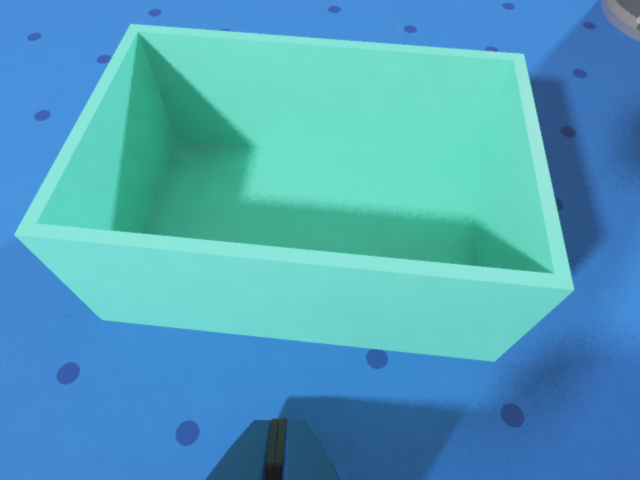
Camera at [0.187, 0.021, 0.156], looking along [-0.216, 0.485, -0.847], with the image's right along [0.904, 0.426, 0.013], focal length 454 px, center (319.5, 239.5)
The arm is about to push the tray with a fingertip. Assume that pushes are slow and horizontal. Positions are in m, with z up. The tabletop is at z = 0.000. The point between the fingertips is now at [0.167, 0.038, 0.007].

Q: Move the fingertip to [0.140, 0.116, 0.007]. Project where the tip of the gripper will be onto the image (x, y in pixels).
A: [309, 213]

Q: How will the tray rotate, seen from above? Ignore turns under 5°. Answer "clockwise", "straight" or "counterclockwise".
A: straight
